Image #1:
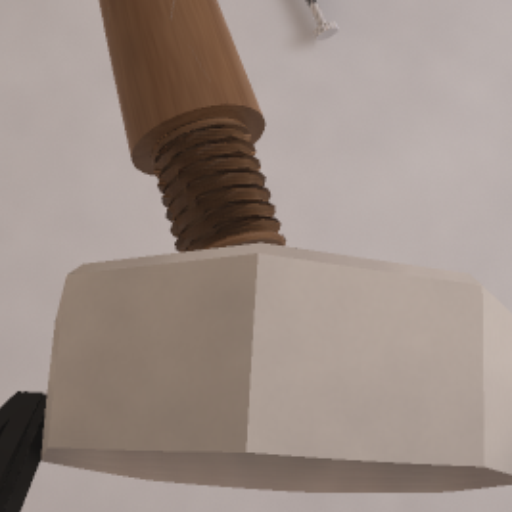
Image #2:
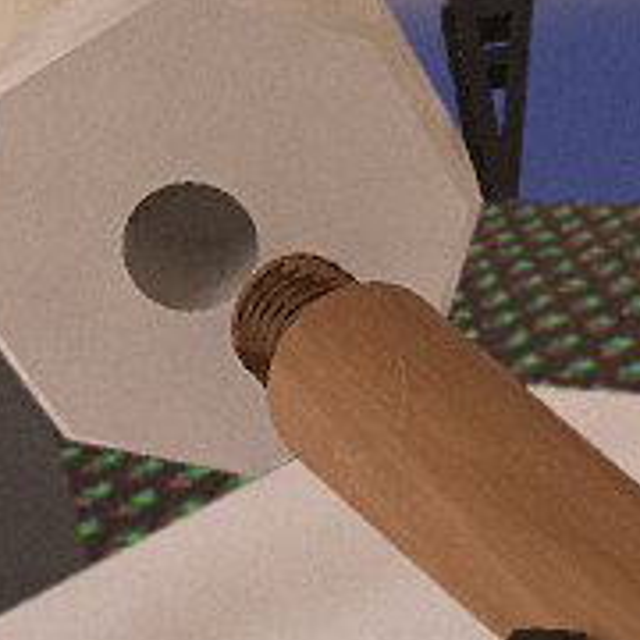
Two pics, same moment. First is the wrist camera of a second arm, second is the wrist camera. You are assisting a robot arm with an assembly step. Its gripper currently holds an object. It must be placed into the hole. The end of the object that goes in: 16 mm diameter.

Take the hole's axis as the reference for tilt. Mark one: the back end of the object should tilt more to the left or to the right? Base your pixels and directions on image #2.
left
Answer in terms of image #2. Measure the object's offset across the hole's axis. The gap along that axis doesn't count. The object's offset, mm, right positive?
12.3 mm
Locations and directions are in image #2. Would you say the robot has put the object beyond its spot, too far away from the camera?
Yes
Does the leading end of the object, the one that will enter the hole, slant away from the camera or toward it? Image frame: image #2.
away
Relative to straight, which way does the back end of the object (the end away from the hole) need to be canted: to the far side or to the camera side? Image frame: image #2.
Far side
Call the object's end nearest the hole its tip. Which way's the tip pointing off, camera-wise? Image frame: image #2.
Away from the camera.
